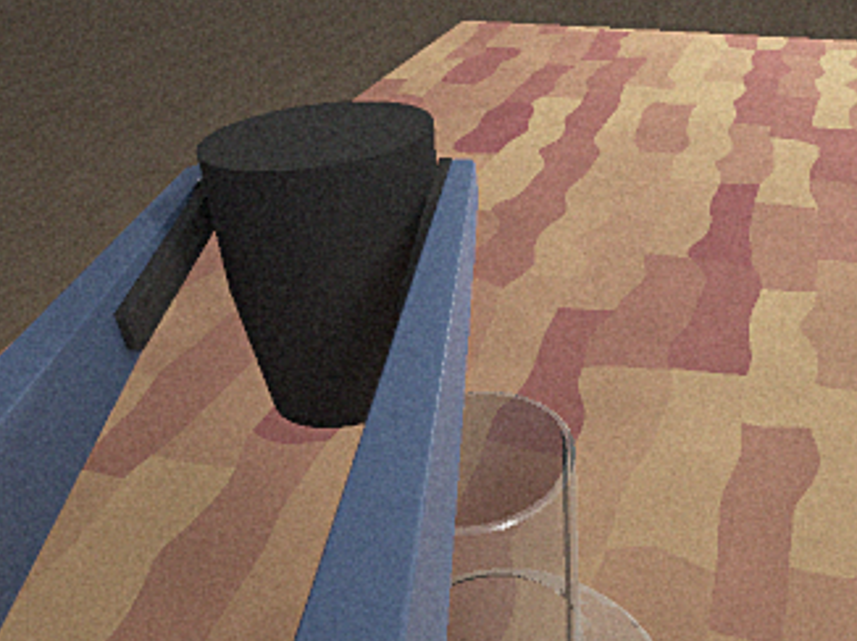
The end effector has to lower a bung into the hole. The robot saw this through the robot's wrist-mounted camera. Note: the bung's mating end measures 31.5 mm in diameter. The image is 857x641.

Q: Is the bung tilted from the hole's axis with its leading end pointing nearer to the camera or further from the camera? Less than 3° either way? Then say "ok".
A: Nearer
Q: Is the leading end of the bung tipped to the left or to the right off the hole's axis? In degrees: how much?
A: Right, 1°
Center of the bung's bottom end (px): (354, 381)
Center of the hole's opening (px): (472, 454)
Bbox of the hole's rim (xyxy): [376, 394, 566, 526]
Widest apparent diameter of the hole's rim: 193 px
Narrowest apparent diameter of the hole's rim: 129 px
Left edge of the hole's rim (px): (375, 471)
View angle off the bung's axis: 59°
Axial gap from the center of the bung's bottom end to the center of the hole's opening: 0.018 m
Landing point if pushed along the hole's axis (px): (365, 470)
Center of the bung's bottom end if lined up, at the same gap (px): (466, 366)
